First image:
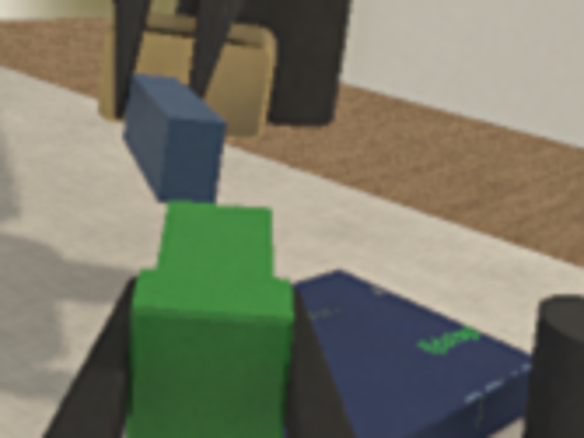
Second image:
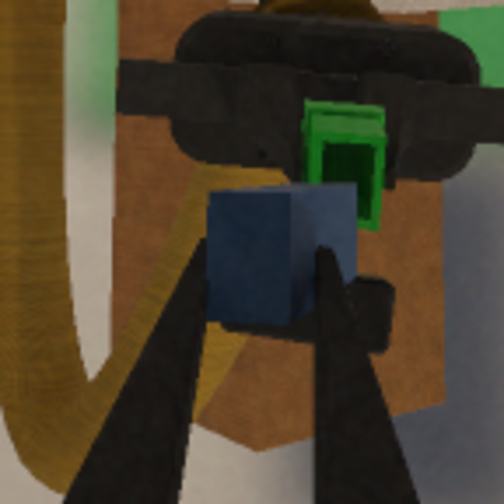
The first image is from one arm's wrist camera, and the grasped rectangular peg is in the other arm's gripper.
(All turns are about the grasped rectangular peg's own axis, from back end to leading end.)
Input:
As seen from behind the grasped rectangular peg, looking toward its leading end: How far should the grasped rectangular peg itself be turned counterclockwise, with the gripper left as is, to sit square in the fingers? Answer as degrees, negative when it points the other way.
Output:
-3.8

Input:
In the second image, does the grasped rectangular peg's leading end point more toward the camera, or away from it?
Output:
away

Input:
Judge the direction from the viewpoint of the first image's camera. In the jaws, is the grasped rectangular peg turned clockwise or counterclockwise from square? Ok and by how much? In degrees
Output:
3.8° clockwise
